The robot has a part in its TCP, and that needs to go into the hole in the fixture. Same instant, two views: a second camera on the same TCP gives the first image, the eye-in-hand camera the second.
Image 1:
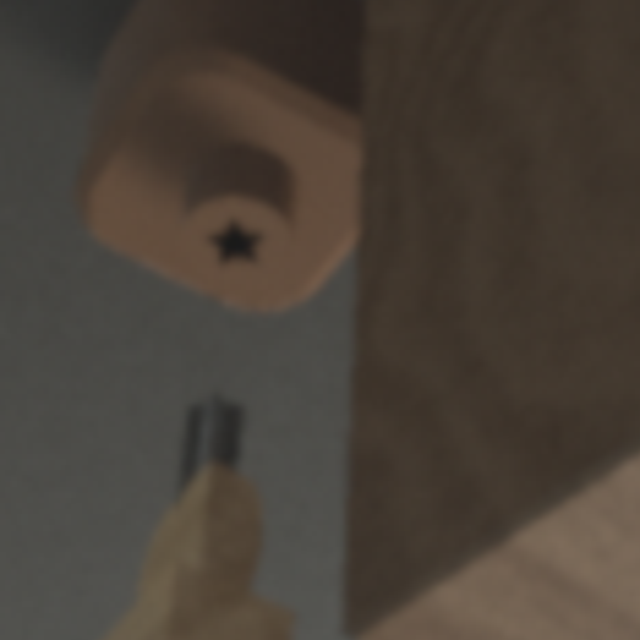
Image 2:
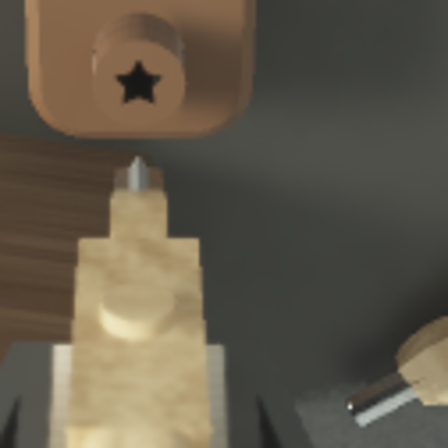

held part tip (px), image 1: (217, 411)
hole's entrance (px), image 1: (236, 243)
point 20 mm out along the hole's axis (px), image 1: (219, 395)
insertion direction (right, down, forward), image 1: [0.09, -0.74, 0.67]
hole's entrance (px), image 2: (138, 84)
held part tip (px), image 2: (138, 175)
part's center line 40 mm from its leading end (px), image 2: (138, 418)
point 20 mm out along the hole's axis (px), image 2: (138, 166)
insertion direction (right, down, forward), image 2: [0.00, -0.47, 0.88]
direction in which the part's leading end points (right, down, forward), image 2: [0.00, -0.47, 0.88]
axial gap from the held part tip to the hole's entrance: 22.0 mm
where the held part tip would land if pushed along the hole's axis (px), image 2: (138, 84)
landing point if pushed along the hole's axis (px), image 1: (236, 243)

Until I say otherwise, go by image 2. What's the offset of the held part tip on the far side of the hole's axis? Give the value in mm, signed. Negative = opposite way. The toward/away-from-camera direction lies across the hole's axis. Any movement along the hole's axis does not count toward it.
0.0

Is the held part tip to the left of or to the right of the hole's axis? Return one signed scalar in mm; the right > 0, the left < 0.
0.0

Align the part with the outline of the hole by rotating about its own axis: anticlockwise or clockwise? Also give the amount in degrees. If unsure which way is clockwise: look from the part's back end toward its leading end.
0.0°
